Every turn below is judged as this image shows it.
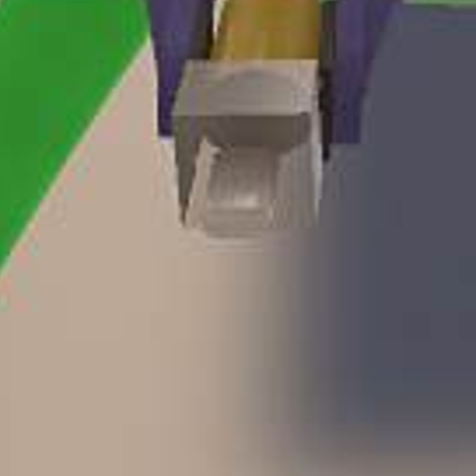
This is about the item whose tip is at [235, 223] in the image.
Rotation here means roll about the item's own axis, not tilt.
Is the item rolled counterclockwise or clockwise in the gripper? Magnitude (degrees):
Counterclockwise, 5°

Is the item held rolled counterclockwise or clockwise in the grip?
Counterclockwise
